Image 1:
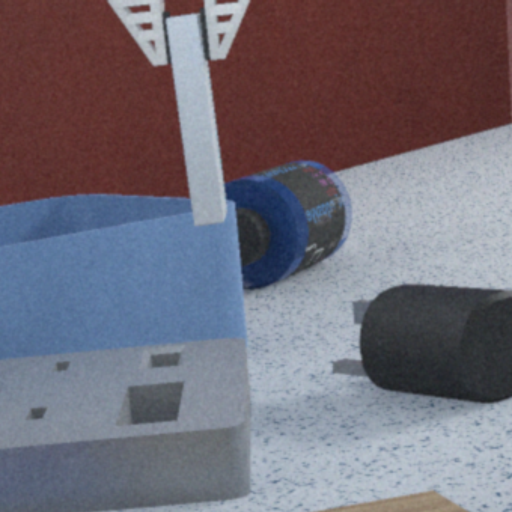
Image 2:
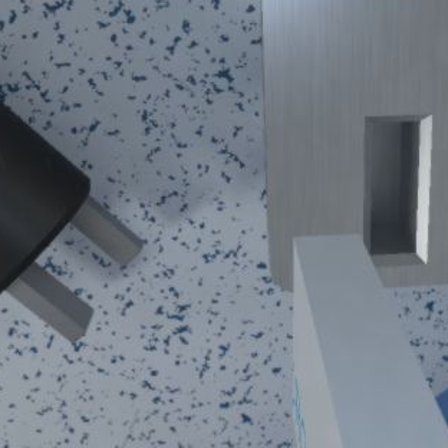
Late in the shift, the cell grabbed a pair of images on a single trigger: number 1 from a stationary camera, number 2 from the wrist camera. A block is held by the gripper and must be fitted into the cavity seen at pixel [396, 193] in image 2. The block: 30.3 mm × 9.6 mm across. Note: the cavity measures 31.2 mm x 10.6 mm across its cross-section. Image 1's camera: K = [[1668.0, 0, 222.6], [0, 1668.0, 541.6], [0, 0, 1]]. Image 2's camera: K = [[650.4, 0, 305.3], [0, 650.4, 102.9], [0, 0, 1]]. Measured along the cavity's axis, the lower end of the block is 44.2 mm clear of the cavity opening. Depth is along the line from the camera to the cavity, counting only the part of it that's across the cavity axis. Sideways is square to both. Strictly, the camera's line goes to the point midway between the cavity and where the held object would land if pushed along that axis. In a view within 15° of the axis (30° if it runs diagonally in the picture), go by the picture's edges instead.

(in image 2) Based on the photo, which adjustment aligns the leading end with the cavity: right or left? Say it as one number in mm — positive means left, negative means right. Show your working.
Leading end at (324, 326), cavity at (396, 193)
Gap along the axis ≈ 44.2 mm
Pushed straight in, it lands at (300, 207)
Its miss has a component of 94.5 px left
Scale that way ≈ 4.61 px/mm
Offset = 94.5 / 4.61 = 20.5 mm
Answer: -20.5
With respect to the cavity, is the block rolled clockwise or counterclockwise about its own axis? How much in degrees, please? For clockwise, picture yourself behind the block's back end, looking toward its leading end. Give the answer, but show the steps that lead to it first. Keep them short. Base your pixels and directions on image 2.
Across its leading end, its midline runs from (295, 328) to (352, 324)
Matched to the cavity, that would run from (295, 328) to (352, 323)
So it's rolled about 1° clockwise
Answer: clockwise, 1°
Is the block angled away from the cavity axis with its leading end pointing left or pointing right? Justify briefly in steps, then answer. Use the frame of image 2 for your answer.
Leading end at (324, 326)
20 mm back along its center line: (349, 421)
If it were straight, that would be at (343, 422)
The difference has a component of 5.5 px right
At about 8.26 px/mm, that's 5.5 / 8.26 = 0.7 mm
Its back end leans asin(0.7 / 20) = 2° that way, so its leading end points left
Answer: left
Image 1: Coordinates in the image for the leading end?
(211, 219)
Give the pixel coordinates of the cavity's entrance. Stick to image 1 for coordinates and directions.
(162, 356)
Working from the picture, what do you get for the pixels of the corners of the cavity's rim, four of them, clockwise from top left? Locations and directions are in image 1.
(150, 349), (180, 346), (176, 364), (144, 367)
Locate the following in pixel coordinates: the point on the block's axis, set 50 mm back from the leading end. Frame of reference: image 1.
(190, 64)
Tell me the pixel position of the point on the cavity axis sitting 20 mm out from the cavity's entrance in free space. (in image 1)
(156, 298)
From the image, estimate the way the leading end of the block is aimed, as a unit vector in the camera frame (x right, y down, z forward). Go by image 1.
[0.13, 0.94, 0.30]
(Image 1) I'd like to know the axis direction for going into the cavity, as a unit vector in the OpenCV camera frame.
[0.10, 0.95, 0.30]
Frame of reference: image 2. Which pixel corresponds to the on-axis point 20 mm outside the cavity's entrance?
(420, 234)
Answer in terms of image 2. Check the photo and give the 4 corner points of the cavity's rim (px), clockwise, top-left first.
(373, 125), (422, 123), (418, 257), (371, 259)
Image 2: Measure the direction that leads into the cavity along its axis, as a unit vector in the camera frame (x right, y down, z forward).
[-0.09, -0.25, 0.96]
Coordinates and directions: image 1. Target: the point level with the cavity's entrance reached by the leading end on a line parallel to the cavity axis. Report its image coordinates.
(224, 349)
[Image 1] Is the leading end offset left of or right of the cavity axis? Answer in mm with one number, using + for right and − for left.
21.0
